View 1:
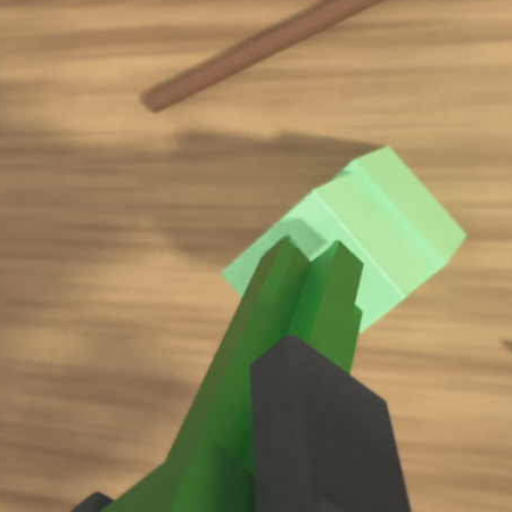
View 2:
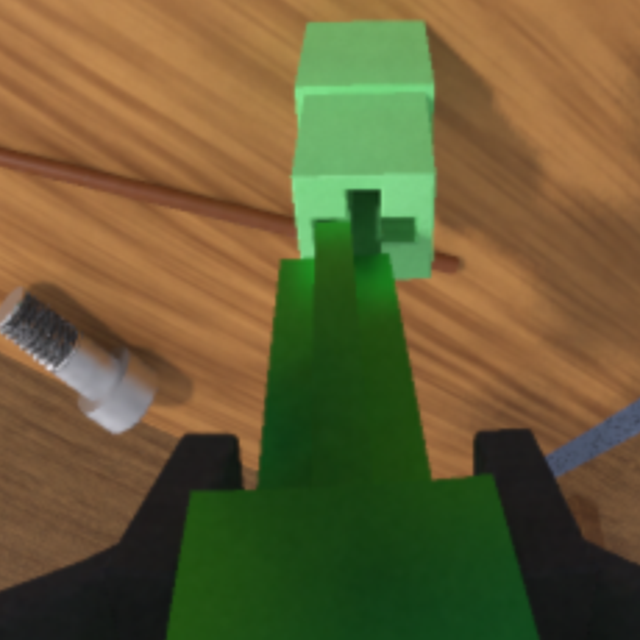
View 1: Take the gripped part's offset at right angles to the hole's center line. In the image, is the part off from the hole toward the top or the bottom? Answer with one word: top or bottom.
top
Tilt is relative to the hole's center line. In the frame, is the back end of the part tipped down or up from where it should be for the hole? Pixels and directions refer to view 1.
down
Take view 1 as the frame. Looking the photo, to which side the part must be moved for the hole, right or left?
Left
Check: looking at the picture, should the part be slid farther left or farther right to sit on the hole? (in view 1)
Farther left
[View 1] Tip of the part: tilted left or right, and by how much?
Left by 8°
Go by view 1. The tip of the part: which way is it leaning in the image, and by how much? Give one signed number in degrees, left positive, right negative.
8°
